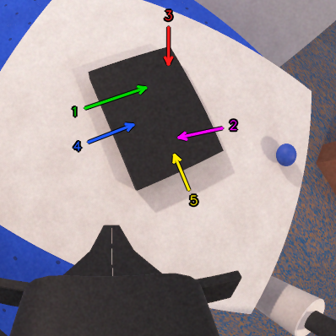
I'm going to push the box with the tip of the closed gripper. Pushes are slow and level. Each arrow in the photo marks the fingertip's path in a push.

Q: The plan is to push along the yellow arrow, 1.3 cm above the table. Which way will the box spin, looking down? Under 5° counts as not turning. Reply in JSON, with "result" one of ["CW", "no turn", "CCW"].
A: {"result": "no turn"}

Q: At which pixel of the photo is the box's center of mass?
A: [155, 112]

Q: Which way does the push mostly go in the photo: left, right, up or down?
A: up

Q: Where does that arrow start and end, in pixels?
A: From [188, 189] to [174, 154]
